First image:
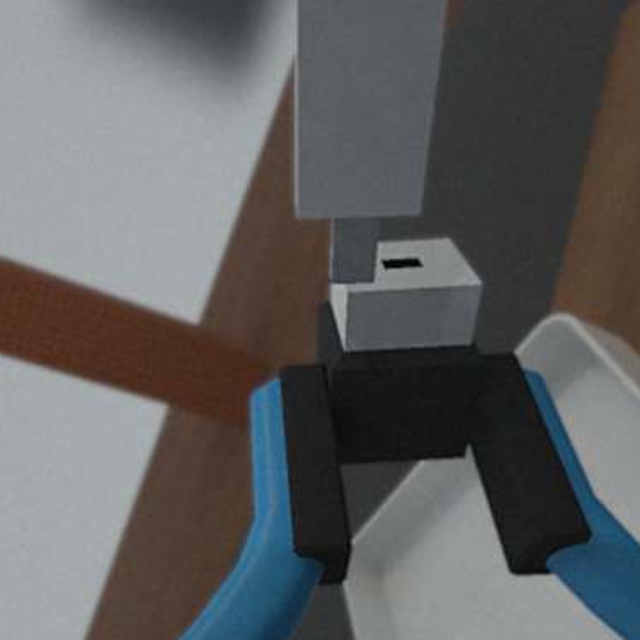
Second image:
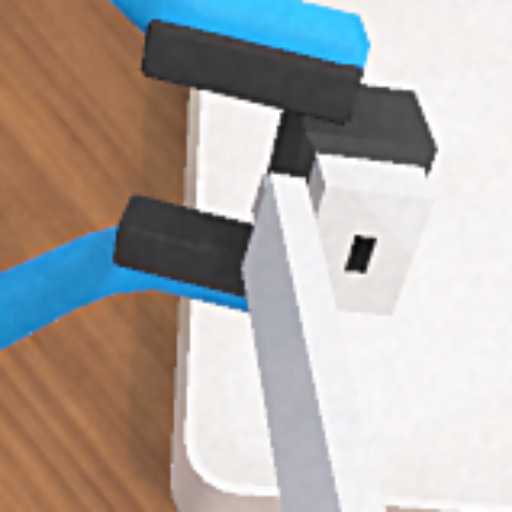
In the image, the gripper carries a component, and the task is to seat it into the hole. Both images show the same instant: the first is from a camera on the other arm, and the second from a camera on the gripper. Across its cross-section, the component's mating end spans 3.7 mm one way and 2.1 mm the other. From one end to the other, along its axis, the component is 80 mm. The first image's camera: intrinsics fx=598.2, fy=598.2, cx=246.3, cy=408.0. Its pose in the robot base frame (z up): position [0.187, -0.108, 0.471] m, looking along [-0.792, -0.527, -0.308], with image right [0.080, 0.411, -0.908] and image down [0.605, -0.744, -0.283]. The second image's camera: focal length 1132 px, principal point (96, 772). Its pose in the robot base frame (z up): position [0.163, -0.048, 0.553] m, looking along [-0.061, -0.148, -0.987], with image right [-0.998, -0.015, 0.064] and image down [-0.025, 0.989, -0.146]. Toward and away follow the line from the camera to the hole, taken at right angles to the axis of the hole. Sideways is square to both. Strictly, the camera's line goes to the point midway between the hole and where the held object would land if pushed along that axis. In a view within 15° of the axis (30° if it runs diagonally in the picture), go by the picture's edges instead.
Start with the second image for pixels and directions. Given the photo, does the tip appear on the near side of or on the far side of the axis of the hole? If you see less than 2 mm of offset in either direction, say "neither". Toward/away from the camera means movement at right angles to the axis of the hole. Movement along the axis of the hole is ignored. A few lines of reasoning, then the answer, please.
The second image: tip at (266, 193), hole at (360, 254)
The first image: tip at (351, 278), hole at (401, 263)
Let g be the gap along the axis, d the offset away from the second image's camera, and s the offset to the right in the second image
s ≈ -7.7 mm
In the second image it looks -8.9 mm out along the axis: 0.53 g + 0.85 d + 0.04 s = -8.9
In the first image it looks -1.5 mm out along the axis: 0.91 g + 0.28 d + 0.29 s = -1.5
Solving: g = 4.8 mm, d = -13.1 mm
Answer: Near side
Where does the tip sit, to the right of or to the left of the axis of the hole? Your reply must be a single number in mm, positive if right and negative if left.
-7.7
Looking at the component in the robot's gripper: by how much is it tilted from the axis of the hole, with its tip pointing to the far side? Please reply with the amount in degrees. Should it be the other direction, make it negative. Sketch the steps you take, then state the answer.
If it were straight, the component would be seen about 28° from end-on
It's seen about 28° from end-on
Its back end leans 28 - 28 = 0°
Answer: 0
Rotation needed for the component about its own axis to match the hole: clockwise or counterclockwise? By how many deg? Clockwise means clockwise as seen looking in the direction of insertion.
Counterclockwise, 3 degrees
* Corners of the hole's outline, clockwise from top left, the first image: (380, 259), (418, 257), (423, 267), (384, 269)
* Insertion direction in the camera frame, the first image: [0.06, 0.79, 0.61]
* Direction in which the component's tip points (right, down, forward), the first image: [0.05, 0.79, 0.61]
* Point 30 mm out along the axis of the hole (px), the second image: (408, 423)
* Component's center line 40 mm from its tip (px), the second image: (317, 447)
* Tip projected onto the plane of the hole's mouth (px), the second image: (261, 169)
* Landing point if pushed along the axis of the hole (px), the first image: (349, 328)
